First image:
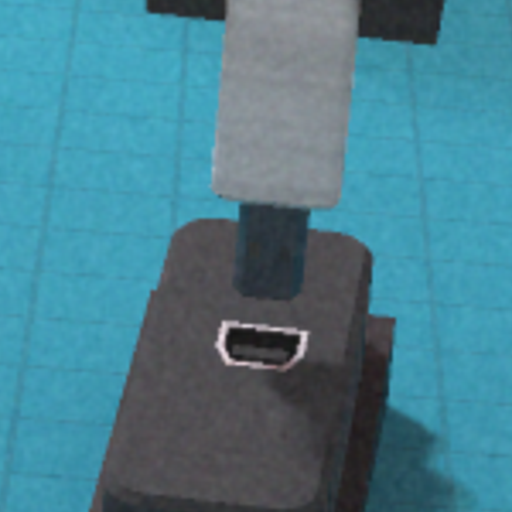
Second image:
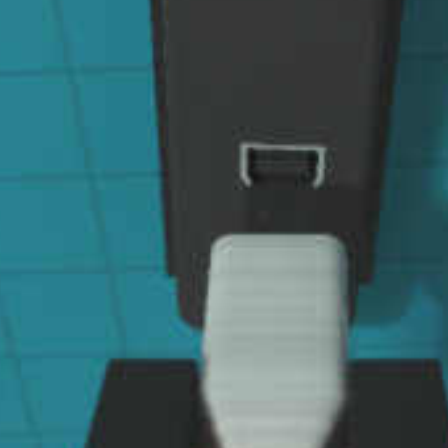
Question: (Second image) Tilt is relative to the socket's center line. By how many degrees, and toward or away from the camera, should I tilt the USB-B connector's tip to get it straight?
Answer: 10.1 degrees, toward the camera.

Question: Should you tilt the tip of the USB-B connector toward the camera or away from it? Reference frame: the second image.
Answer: toward

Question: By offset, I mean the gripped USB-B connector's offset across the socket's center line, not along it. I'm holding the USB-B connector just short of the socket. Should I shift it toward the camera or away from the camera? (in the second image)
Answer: I should shift it away from the camera.

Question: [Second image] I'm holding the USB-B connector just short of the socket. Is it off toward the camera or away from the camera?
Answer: It's off toward the camera.
